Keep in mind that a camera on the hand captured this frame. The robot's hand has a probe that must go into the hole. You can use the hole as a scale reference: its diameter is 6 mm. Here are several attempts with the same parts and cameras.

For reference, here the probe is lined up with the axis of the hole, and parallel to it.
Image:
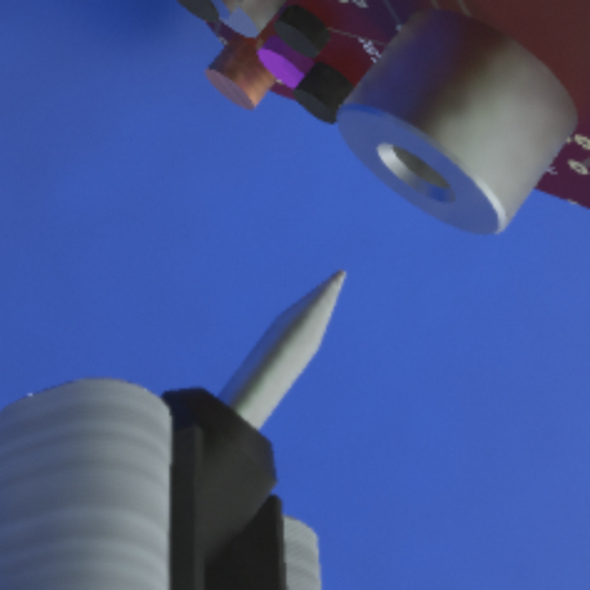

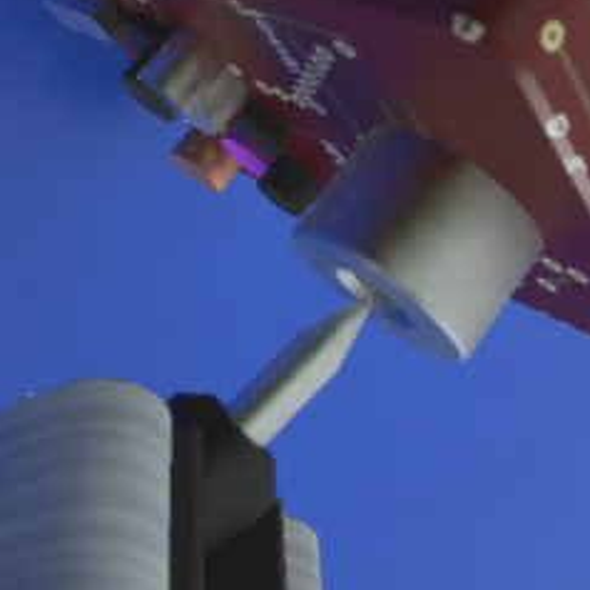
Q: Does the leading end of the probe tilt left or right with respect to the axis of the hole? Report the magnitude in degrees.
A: 8° right
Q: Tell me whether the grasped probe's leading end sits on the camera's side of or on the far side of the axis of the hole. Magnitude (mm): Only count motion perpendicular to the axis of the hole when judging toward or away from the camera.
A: 1.4 mm to the camera's side
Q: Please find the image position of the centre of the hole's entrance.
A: (374, 298)
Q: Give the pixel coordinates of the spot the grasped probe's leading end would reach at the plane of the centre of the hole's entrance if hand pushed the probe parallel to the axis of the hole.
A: (374, 293)
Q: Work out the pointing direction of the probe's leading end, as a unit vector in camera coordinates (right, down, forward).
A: [0.72, -0.69, 0.10]
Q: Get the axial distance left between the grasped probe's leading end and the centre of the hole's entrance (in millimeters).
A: 0.2

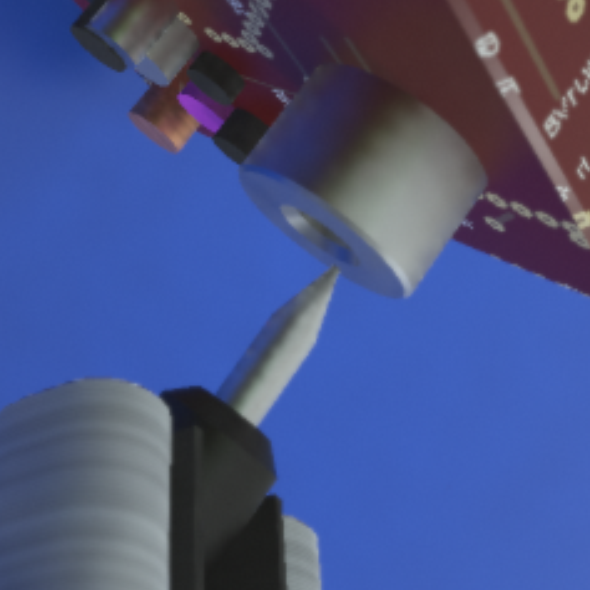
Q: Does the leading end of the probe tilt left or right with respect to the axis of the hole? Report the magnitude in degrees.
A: 1° left
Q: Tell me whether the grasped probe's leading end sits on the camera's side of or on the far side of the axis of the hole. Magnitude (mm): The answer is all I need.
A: 2.8 mm to the far side
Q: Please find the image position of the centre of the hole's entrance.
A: (319, 235)
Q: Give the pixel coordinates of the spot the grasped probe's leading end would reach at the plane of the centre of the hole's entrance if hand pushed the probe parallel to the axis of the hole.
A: (341, 261)
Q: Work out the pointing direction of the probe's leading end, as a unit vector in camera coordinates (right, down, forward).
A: [0.60, -0.76, 0.26]
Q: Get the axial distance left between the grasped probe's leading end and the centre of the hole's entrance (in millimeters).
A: 0.6
